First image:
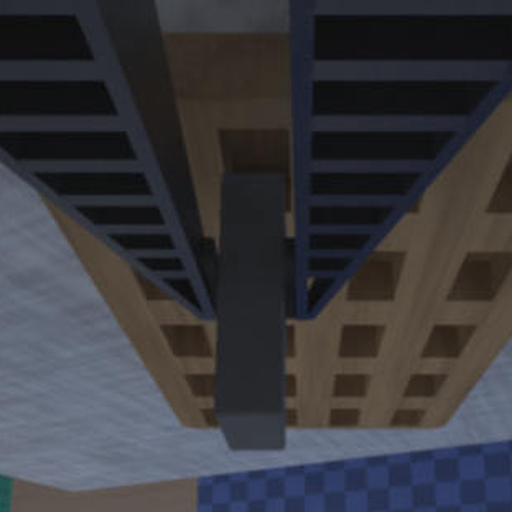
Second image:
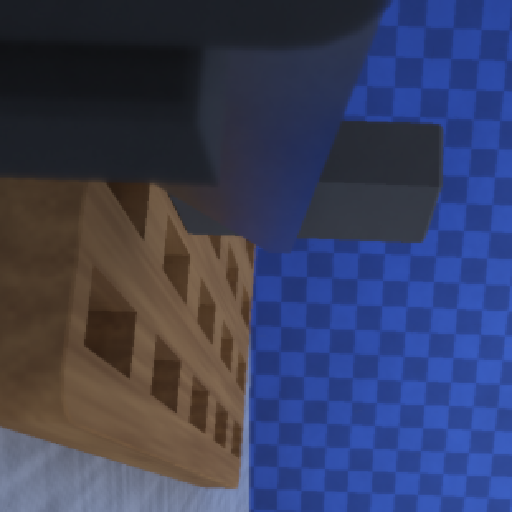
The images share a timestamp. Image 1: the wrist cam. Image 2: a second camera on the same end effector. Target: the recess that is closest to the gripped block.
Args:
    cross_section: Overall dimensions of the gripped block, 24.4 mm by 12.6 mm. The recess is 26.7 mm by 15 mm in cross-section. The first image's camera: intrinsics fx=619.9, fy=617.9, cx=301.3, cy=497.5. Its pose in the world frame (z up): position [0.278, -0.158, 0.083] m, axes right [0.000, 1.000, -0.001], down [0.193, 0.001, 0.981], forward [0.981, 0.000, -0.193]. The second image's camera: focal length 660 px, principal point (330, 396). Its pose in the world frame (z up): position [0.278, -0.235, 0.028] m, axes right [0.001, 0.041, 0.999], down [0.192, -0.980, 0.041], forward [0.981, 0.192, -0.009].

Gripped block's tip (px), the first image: (256, 209)
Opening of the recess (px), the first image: (257, 174)
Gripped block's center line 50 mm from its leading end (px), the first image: (253, 425)
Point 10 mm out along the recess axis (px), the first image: (257, 214)
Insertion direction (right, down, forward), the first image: [0.00, -0.98, 0.19]
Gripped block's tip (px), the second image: (175, 178)
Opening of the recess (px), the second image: (129, 179)
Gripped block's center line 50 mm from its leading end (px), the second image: (423, 188)
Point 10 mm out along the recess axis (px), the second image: (178, 181)
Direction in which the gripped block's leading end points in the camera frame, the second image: [-1.00, -0.04, 0.01]
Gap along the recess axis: 9.6 mm
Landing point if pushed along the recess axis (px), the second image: (128, 176)
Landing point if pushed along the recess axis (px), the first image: (257, 171)
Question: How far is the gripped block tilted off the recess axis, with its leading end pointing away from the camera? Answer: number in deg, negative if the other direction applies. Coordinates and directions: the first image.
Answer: 0
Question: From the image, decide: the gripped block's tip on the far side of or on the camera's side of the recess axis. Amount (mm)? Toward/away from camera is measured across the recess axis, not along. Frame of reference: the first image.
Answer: Camera's side, 1.0 mm
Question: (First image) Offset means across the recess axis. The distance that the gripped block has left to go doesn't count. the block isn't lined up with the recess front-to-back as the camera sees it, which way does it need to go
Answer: back, away from the camera
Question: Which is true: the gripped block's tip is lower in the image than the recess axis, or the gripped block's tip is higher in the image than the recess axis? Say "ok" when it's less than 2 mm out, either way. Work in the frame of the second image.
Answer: ok
